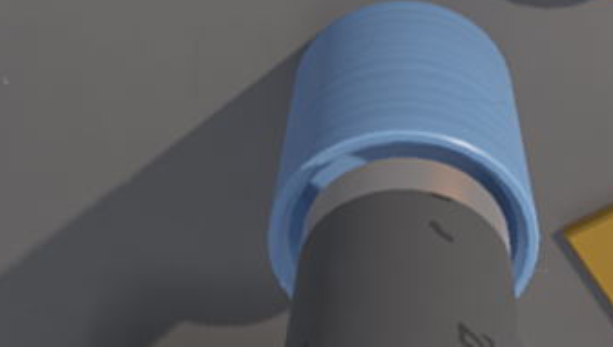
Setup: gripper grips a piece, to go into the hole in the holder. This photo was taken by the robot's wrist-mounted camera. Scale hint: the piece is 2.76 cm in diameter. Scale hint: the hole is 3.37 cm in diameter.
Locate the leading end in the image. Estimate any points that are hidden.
(405, 233)
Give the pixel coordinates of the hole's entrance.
(403, 246)
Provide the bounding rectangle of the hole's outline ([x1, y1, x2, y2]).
[287, 149, 519, 334]
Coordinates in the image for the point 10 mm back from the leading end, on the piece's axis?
(404, 286)
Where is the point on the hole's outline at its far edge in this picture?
(403, 334)
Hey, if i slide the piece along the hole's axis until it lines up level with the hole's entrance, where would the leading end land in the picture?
(405, 199)
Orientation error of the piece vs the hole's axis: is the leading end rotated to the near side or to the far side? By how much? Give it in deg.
0.0°
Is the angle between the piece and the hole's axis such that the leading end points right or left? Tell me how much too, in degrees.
0.9° right
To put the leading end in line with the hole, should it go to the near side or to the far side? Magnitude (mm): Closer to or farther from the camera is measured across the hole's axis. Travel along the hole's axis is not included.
8.2 mm to the far side
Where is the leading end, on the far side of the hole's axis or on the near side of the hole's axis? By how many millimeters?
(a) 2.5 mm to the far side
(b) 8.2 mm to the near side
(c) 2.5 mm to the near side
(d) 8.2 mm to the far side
b
